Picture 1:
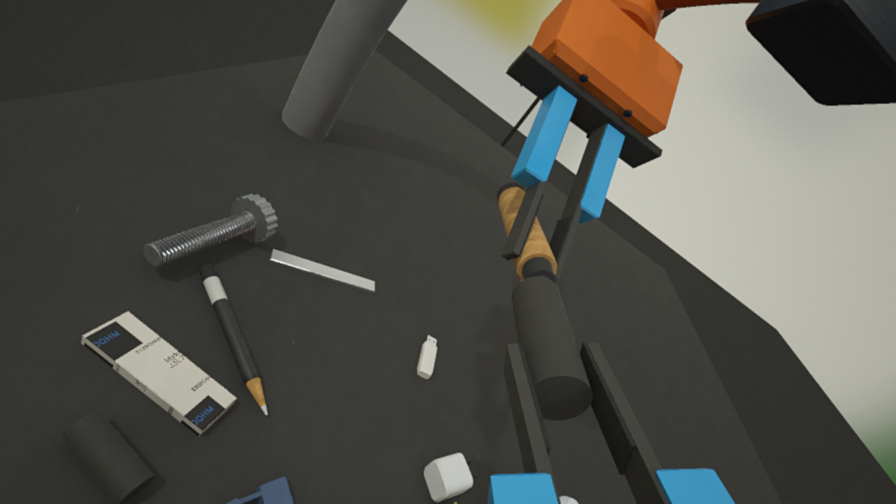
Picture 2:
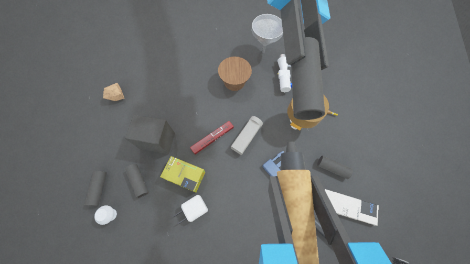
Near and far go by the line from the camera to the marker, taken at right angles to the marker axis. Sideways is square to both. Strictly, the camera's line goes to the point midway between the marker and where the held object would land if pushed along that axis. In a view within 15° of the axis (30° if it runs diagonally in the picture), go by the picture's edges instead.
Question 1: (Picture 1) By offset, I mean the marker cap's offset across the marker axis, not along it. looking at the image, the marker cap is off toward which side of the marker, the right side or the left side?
the left side
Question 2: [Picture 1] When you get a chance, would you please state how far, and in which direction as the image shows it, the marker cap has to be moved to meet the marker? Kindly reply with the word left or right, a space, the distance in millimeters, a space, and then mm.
right 4.2 mm
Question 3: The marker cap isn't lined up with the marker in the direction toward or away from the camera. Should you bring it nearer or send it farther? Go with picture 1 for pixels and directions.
Farther
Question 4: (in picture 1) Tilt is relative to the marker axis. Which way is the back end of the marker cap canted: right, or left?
It's canted left.
